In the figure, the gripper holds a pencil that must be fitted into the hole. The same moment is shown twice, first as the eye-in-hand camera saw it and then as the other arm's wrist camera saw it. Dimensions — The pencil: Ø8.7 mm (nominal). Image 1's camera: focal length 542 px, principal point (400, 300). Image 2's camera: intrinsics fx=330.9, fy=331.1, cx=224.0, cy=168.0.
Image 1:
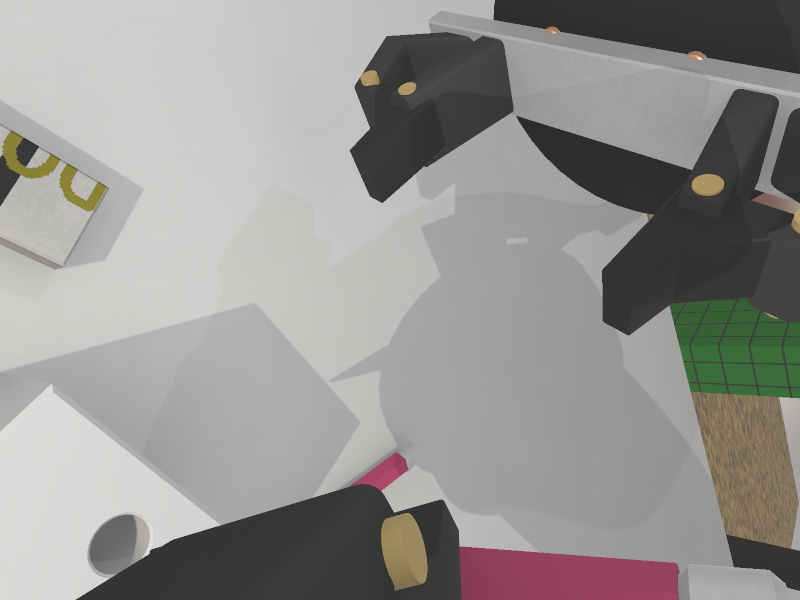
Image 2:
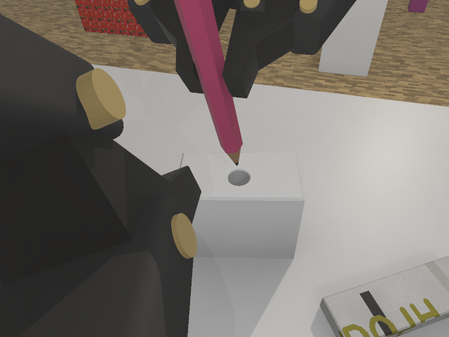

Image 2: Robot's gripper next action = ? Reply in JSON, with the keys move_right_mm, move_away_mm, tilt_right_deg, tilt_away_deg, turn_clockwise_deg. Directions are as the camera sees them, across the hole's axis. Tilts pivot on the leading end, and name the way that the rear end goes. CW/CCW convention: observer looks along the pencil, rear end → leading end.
{"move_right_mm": 0.6, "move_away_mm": 1.6, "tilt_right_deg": 7, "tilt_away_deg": 15, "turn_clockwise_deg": 0}
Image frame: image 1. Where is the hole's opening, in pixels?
(121, 544)
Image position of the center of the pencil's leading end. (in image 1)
(151, 552)
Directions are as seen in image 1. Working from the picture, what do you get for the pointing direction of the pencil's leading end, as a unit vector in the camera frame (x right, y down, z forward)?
[-0.87, 0.14, 0.47]
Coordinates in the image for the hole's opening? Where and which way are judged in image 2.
(238, 177)
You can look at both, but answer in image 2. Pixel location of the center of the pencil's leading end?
(237, 164)
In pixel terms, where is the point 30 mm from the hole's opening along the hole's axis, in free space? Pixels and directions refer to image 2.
(237, 121)
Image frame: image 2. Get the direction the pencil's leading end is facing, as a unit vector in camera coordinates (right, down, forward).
[0.17, 0.51, 0.84]
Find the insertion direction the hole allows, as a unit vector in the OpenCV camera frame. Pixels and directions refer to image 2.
[0.04, 0.72, 0.69]
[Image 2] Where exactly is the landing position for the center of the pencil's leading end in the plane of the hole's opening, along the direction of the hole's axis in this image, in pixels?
(237, 179)
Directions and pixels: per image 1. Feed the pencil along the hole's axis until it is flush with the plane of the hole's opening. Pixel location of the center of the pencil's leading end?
(131, 537)
